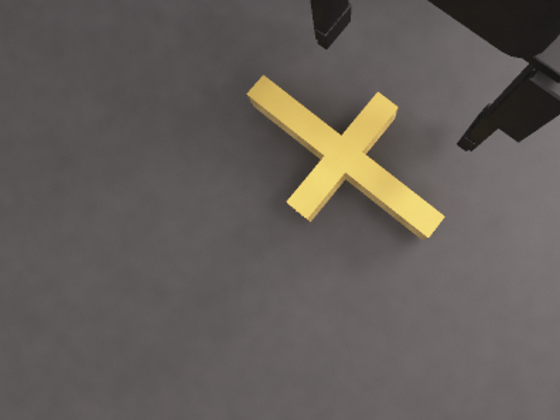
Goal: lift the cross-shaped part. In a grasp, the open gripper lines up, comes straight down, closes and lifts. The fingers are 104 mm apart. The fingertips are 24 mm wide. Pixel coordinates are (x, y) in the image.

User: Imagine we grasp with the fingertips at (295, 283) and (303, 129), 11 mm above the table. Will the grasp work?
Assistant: No
